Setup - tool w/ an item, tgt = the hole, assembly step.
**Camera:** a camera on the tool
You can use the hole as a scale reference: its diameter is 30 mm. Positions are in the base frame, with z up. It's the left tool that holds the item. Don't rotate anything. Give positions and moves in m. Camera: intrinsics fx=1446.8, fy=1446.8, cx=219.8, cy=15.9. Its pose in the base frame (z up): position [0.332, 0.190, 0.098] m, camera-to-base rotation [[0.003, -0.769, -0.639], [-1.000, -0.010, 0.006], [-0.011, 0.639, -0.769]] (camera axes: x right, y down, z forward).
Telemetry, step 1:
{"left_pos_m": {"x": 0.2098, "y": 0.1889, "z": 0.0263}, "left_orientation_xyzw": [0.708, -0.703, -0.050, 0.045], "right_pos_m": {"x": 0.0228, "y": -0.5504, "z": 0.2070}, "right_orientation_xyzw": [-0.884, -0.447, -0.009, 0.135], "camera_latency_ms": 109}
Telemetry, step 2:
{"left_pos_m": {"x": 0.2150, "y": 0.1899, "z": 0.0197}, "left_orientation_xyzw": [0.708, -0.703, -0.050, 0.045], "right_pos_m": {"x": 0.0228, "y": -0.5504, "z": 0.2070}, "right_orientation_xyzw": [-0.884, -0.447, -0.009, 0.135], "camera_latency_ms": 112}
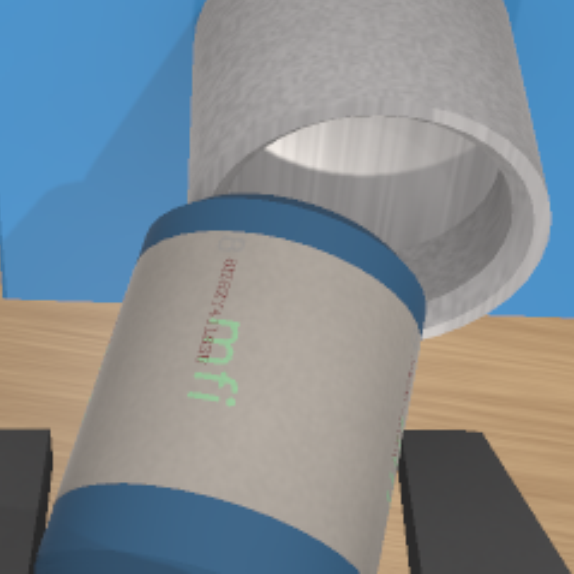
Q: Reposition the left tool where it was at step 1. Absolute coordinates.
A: {"x": 0.2098, "y": 0.1889, "z": 0.0263}
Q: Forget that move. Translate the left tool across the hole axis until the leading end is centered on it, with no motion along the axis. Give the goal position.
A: {"x": 0.2154, "y": 0.1815, "z": 0.0197}
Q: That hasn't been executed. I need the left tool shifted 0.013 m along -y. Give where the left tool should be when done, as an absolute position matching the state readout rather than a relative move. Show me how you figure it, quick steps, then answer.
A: Now at {"x": 0.2150, "y": 0.1899, "z": 0.0197}
Move by {"x": 0.0000, "y": -0.0130, "z": 0.0000}
x: 0.2150 + 0.0000 = 0.2150
y: 0.1899 - 0.0130 = 0.1769
z: 0.0197 + 0.0000 = 0.0197
=> {"x": 0.2150, "y": 0.1769, "z": 0.0197}
